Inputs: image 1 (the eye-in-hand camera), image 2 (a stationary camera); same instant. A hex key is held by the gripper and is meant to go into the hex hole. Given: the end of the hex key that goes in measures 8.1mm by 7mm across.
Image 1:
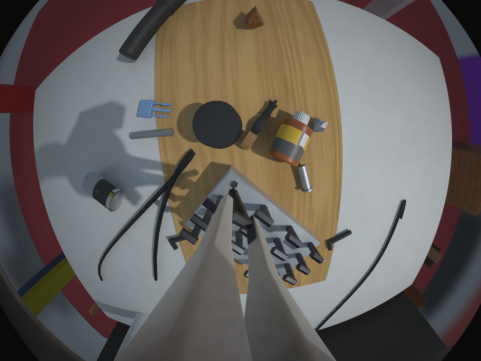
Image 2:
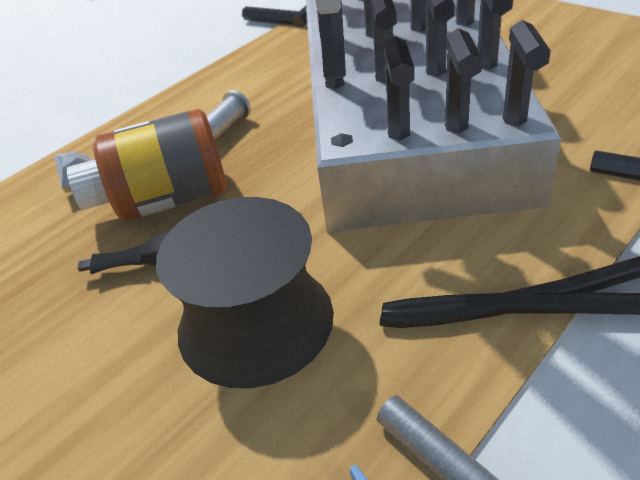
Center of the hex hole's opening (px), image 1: (233, 184)
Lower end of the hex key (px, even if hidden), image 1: (232, 191)
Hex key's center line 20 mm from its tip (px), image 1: (238, 206)
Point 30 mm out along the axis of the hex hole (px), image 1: (232, 193)
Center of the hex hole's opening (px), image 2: (341, 140)
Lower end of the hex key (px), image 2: (335, 77)
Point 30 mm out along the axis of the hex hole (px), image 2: (333, 59)
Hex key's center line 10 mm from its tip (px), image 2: (332, 44)
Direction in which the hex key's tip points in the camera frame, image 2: [0.08, 0.92, 0.37]
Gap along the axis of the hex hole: 24 mm
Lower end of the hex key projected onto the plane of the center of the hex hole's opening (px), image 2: (341, 140)
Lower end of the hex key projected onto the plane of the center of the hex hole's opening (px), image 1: (233, 184)
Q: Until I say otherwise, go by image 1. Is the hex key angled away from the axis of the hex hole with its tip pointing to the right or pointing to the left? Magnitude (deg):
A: 14° left
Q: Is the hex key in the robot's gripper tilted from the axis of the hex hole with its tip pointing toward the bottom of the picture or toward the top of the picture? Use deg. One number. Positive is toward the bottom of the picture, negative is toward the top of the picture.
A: -15
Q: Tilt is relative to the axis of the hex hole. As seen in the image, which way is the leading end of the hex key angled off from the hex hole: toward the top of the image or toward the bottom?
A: top
